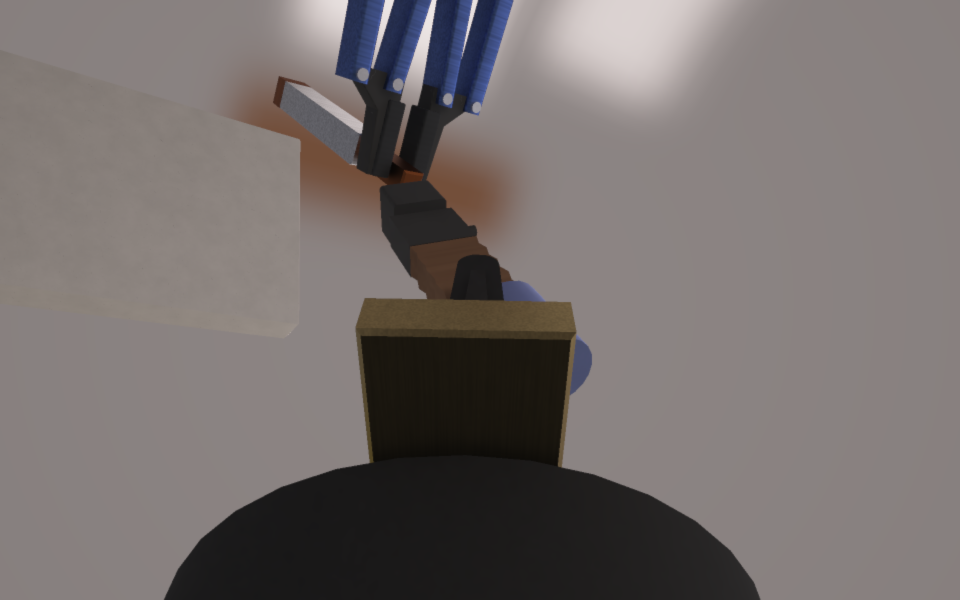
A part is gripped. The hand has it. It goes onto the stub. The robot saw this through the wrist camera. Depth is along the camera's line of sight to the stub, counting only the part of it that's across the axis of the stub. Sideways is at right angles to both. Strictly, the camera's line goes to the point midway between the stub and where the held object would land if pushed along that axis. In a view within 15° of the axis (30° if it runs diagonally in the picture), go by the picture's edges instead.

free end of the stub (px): (411, 184)
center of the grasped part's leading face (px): (405, 206)
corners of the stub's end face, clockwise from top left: (406, 173), (422, 176), (416, 194), (400, 191)
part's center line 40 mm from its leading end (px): (450, 264)
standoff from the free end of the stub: 49.0 mm
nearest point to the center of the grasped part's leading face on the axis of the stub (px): (479, 234)
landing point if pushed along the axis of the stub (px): (341, 154)
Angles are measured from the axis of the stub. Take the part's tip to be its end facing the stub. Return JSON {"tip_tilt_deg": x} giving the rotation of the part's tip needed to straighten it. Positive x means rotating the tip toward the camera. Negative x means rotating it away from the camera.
{"tip_tilt_deg": 9}
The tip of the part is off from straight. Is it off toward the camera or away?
away
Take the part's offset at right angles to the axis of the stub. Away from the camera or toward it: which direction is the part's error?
Toward the camera.
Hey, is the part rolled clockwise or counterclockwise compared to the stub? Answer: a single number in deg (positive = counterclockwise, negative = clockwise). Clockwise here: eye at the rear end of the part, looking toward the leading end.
20
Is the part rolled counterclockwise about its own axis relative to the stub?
yes
